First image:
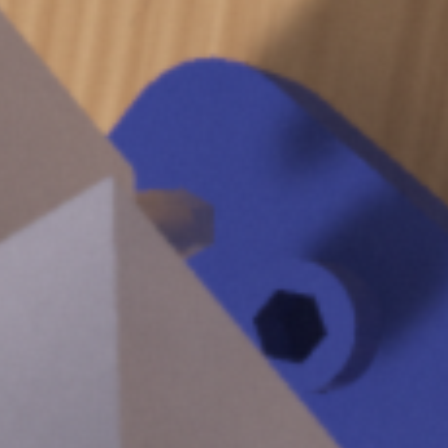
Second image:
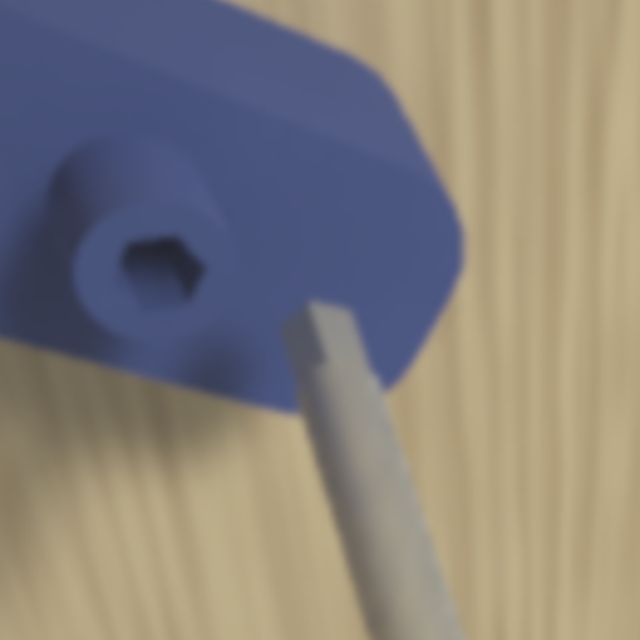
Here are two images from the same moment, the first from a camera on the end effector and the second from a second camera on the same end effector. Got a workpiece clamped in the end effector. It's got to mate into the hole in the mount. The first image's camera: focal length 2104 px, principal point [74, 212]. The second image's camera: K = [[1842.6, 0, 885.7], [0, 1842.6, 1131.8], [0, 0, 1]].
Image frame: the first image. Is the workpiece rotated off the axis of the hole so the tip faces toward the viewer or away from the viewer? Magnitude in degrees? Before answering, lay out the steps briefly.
If it were straight, the workpiece would be seen about 23° from end-on
It's seen about 17° from end-on
Its tail end leans 23 - 17 = 6° toward the viewer, so its tip points away from the viewer
Answer: away, 6°

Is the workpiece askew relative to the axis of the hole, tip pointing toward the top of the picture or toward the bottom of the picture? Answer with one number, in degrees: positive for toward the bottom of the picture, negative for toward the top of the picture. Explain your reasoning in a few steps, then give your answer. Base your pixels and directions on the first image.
Tip at [184, 224]
10 mm back along its center line: [158, 227]
If it were straight, that would be at [149, 219]
The difference has a component of 7.2 px toward the bottom of the picture
At about 8.98 px/mm, that's 7.2 / 8.98 = 0.8 mm
Its tail end leans asin(0.8 / 10) = 5° that way, so its tip points toward the top of the picture
Answer: -5

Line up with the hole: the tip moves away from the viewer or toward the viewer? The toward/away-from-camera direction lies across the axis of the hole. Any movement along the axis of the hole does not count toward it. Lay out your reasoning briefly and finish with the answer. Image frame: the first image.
The first image: tip at [184, 224], hole at [289, 326]
The second image: tip at [319, 333], hole at [158, 274]
Let g be the gap along the axis, d the offset away from the first image's camera, and s the offset downward in the first image
s ≈ -10.6 mm
In the first image it looks 12.2 mm out along the axis: 0.34 g + 0.94 d + 0.06 s = 12.2
In the second image it looks 9.5 mm out along the axis: 0.63 g + 0.07 d - 0.77 s = 9.5
Solving: g = 0.6 mm, d = 13.4 mm
Answer: toward

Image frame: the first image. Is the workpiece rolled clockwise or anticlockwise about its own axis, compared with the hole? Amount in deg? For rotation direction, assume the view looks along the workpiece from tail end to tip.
clockwise, 20°
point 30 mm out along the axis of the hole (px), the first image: [187, 323]
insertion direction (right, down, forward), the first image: [0.43, 0.06, 0.90]
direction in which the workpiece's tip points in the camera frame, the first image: [0.34, -0.03, 0.94]
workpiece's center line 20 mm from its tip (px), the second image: [360, 463]
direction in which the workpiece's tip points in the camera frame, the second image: [-0.34, -0.83, 0.44]
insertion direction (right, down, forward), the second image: [-0.43, -0.83, 0.35]
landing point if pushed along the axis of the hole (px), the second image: [317, 329]
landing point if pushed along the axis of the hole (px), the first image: [186, 224]
